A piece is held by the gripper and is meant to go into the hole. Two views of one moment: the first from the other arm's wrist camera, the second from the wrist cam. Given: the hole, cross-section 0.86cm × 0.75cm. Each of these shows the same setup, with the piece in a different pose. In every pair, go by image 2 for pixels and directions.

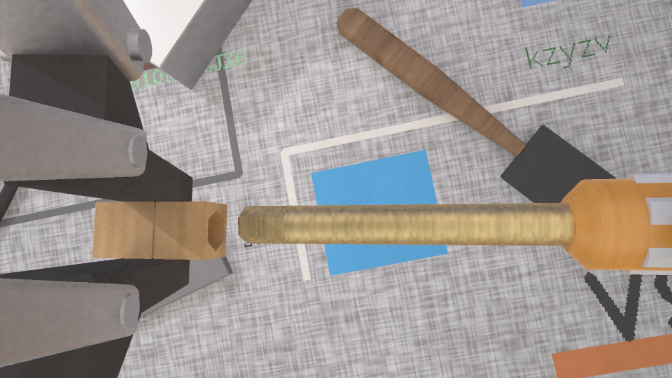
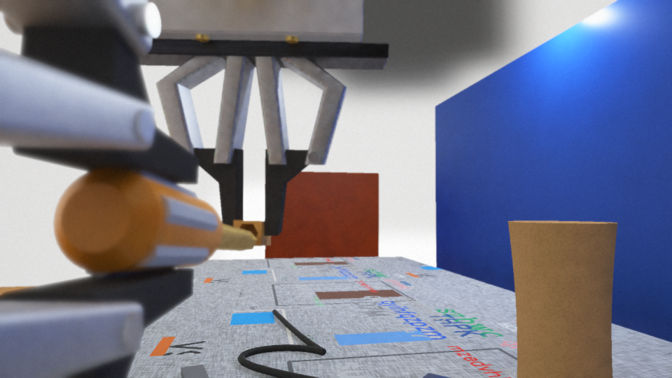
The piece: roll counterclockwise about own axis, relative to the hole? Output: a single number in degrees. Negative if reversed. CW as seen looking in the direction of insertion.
8
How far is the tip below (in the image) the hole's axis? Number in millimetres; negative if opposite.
3.1
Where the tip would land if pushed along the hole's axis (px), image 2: (250, 241)
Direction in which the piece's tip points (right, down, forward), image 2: [-0.01, 0.15, 0.99]

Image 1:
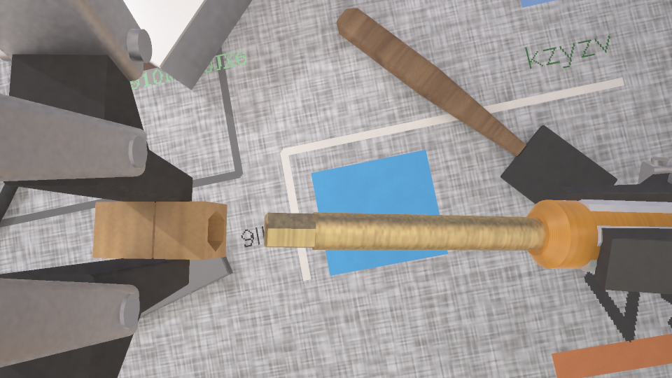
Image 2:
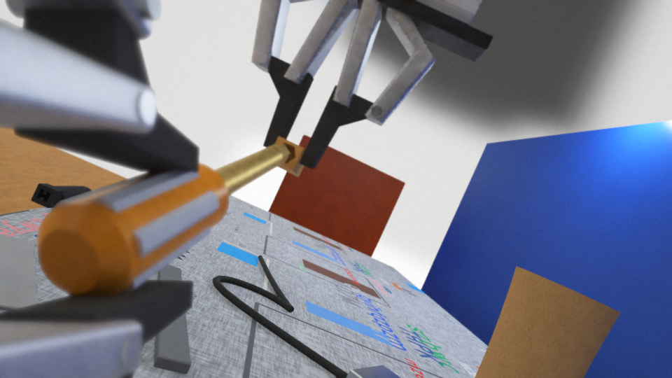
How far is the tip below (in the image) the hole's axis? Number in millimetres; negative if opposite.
1.6
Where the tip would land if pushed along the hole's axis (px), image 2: (283, 157)
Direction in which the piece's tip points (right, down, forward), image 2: [0.16, -0.24, 0.96]

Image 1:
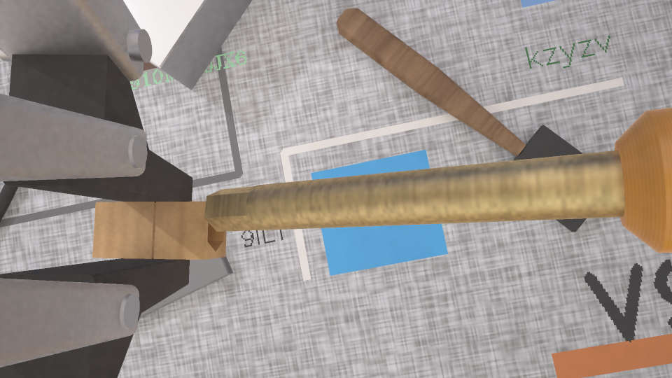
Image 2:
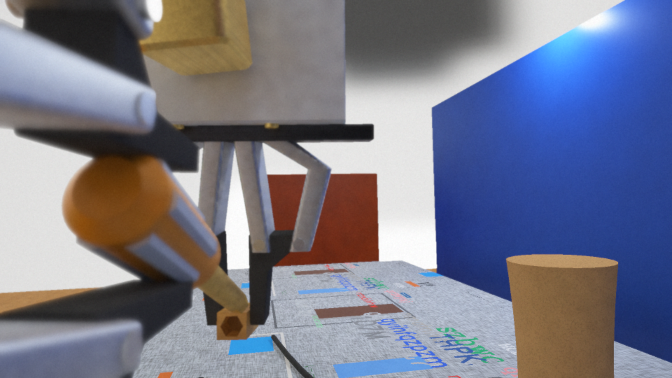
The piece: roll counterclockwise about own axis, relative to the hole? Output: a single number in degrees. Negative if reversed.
-8
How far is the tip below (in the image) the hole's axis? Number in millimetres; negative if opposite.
-9.0
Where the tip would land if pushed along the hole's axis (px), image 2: (241, 301)
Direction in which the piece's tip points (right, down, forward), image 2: [-0.03, 0.41, 0.91]

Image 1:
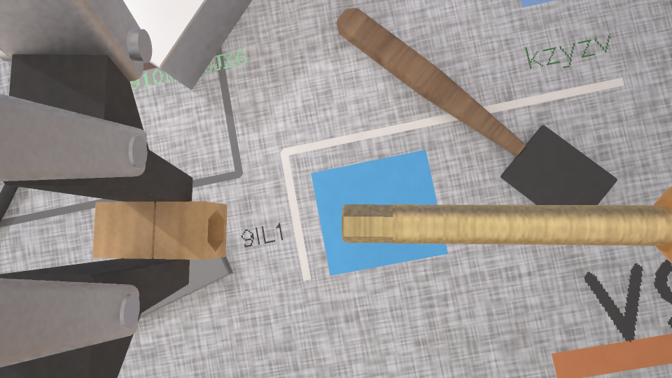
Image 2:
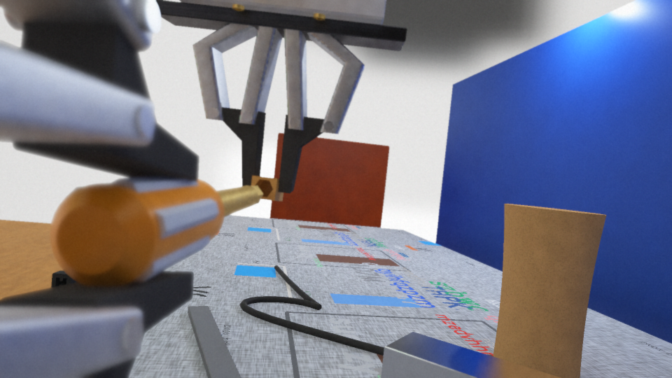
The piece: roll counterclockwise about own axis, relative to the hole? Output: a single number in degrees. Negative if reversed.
11
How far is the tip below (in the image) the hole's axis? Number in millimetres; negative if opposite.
3.5
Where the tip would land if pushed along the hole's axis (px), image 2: (265, 196)
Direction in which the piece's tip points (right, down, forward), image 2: [0.02, -0.05, 1.00]
